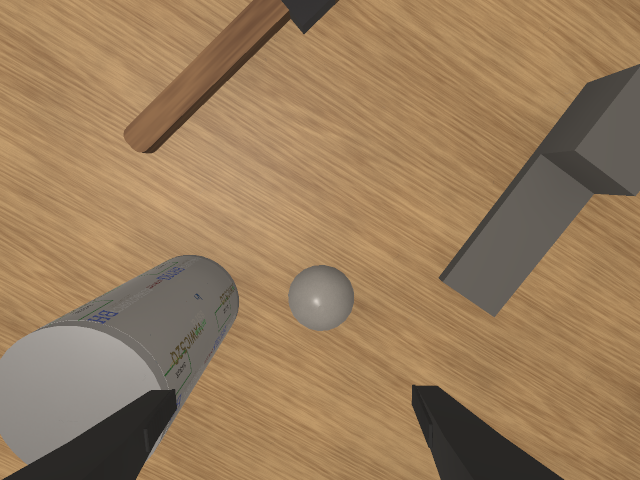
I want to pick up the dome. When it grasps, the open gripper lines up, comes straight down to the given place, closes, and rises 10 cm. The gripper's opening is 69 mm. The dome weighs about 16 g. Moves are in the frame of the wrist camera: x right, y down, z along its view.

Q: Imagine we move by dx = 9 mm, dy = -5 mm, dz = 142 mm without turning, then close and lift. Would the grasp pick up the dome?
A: Yes

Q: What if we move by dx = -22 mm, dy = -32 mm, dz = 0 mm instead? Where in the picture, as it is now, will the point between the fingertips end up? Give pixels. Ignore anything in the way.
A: (217, 288)

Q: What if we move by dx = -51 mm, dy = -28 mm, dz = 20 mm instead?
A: (152, 291)

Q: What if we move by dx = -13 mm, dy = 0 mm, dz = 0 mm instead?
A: (248, 396)

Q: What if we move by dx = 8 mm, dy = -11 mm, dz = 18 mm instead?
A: (319, 340)

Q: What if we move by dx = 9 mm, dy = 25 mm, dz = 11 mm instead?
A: (324, 459)

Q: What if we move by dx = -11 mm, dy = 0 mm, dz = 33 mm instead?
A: (270, 357)

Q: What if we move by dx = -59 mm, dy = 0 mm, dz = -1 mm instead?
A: (88, 397)
